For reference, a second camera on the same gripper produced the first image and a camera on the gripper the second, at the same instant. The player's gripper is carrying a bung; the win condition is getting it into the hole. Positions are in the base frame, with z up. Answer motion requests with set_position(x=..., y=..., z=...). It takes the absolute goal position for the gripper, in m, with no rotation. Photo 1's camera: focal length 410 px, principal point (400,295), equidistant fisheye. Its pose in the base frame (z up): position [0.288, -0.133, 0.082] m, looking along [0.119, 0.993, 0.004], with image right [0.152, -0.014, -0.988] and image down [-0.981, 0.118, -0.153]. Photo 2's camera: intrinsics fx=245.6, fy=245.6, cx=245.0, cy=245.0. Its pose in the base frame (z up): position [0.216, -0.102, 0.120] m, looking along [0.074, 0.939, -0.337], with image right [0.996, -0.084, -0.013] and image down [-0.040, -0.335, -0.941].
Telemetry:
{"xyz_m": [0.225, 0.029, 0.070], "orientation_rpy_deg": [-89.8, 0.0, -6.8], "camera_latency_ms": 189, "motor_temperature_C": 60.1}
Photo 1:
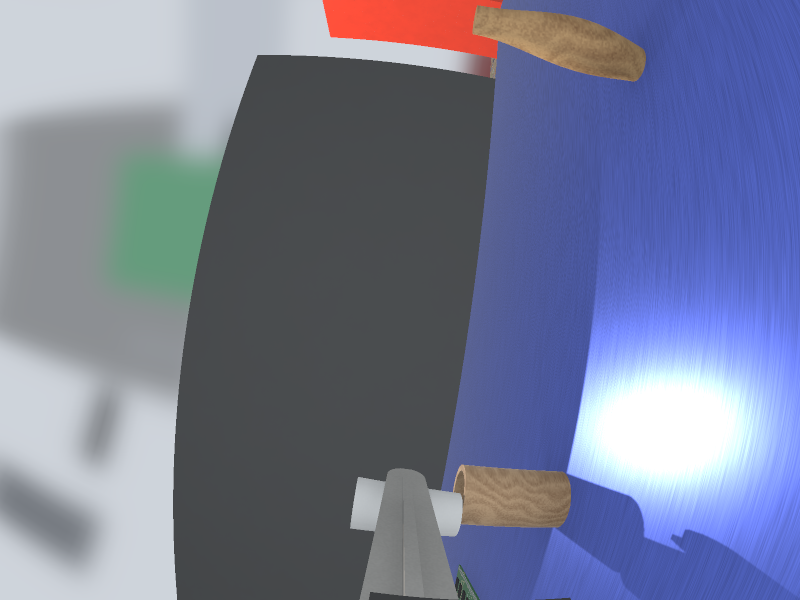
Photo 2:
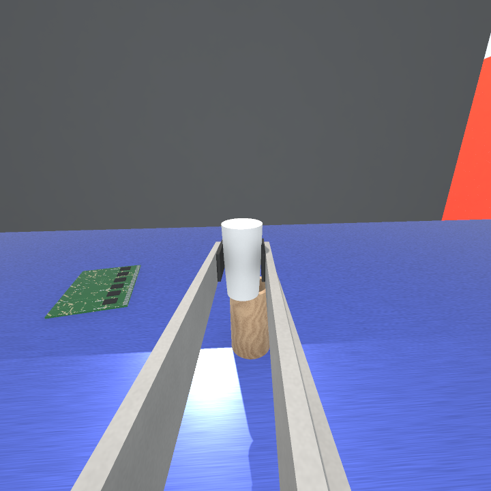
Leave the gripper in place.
set_position(x=0.225, y=0.029, z=0.070)
